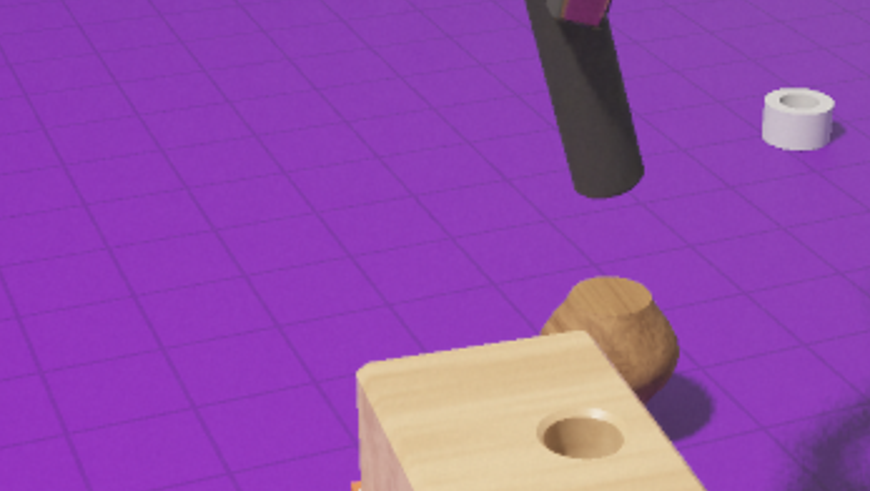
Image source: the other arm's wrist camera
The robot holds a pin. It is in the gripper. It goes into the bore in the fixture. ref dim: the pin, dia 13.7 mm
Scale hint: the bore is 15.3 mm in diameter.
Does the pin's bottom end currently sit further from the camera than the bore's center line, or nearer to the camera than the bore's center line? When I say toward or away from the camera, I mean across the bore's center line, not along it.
further
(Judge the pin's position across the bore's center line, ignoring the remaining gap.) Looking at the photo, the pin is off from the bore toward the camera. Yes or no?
No
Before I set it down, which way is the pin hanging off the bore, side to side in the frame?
Right
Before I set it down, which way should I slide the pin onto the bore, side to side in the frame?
Left
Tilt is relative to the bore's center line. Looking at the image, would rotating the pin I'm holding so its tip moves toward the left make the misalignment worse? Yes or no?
No
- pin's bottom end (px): (610, 184)
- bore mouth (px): (583, 432)
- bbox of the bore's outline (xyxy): [543, 411, 624, 455]
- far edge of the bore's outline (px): (584, 411)
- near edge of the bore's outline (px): (582, 455)
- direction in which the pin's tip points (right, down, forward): [0.25, 0.81, 0.53]
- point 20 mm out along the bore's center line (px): (587, 340)
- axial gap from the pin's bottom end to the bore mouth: 39 mm
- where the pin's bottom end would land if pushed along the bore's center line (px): (602, 363)
